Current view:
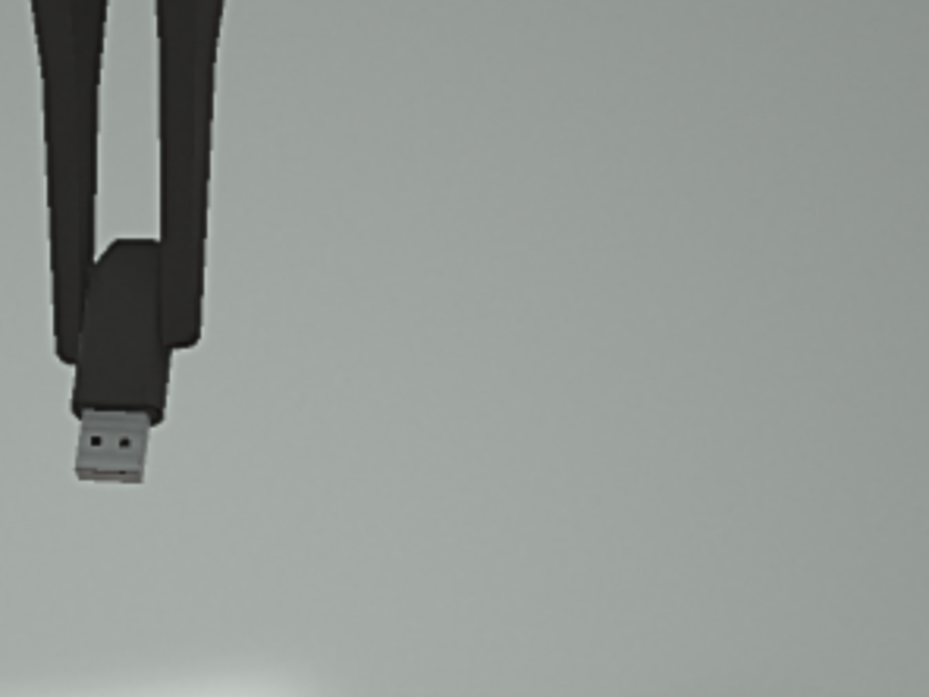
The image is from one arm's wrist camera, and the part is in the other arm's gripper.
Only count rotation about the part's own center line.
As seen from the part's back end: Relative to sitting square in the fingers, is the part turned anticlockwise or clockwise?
Anticlockwise
